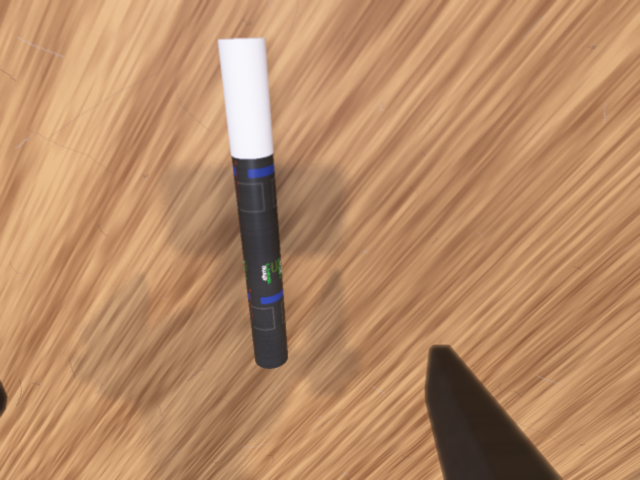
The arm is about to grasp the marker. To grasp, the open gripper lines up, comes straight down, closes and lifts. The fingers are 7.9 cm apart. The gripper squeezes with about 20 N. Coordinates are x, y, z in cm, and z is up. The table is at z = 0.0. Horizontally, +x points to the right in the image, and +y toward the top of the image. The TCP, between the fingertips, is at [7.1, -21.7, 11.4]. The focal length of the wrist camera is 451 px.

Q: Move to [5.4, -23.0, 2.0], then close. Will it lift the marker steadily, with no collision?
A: No.

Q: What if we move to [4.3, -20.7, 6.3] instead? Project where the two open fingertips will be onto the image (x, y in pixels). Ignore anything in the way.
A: [4, 219] and [290, 214]

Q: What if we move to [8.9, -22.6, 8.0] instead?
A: [162, 311] and [462, 306]
